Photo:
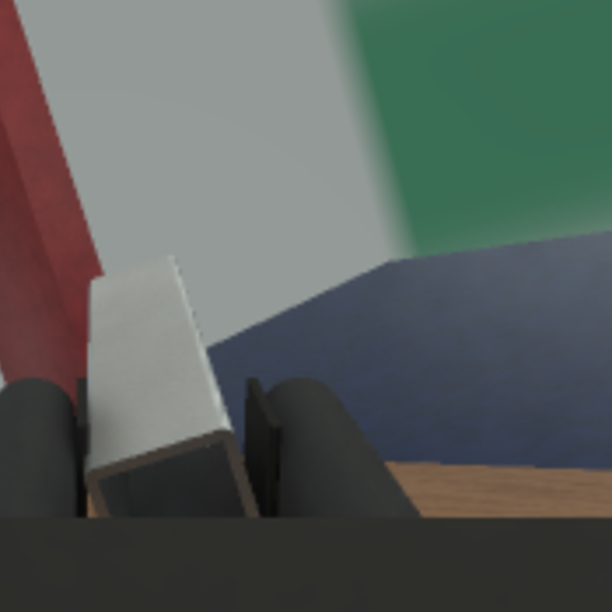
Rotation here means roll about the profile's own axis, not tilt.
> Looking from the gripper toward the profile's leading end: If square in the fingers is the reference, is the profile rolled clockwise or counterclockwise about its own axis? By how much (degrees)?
Counterclockwise, 19°

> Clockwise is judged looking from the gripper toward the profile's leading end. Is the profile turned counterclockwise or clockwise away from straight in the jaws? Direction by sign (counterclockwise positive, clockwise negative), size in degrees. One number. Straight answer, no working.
19

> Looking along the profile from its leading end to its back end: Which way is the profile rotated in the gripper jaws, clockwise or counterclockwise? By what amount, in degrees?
Clockwise, 19°

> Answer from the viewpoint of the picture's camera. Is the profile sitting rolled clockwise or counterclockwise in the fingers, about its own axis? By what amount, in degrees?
Counterclockwise, 19°
